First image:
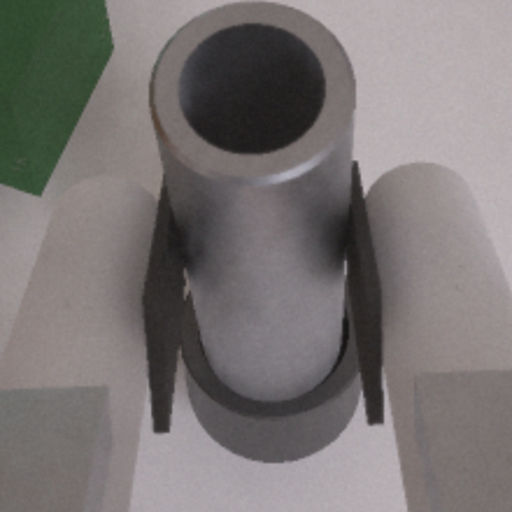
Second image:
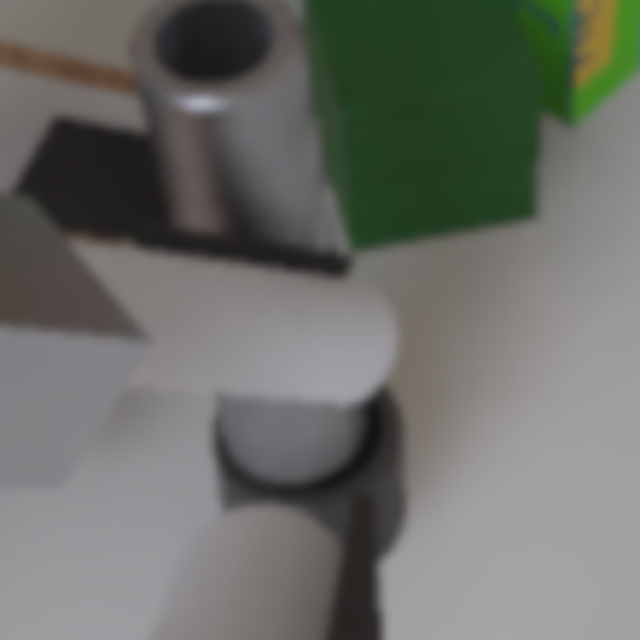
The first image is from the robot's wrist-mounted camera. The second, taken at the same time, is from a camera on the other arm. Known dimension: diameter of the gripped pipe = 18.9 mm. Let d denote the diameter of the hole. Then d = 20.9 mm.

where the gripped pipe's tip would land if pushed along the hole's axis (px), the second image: (295, 434)
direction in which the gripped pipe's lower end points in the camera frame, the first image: [0.04, 0.42, 0.91]
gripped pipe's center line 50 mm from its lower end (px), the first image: (259, 188)
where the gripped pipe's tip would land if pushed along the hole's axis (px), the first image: (271, 340)
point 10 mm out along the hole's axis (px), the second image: (303, 385)
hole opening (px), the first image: (273, 327)

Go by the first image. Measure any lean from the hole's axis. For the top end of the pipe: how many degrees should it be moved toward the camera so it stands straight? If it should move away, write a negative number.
-4°

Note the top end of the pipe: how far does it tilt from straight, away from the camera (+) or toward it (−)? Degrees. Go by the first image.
-4°
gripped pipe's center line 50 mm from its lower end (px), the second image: (243, 179)
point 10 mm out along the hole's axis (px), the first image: (273, 299)
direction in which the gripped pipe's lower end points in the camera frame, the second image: [0.05, 0.56, 0.83]

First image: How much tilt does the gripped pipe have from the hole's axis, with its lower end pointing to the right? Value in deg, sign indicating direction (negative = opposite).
1

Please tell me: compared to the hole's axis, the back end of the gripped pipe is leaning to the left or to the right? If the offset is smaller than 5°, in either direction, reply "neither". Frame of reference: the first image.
neither
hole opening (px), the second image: (307, 429)
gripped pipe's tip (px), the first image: (271, 333)

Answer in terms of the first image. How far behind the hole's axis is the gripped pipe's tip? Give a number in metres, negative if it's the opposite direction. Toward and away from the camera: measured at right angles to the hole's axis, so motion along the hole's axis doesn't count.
-0.002

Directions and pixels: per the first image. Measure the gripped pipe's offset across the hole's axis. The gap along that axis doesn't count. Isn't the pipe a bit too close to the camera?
Yes
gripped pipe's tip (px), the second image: (294, 424)
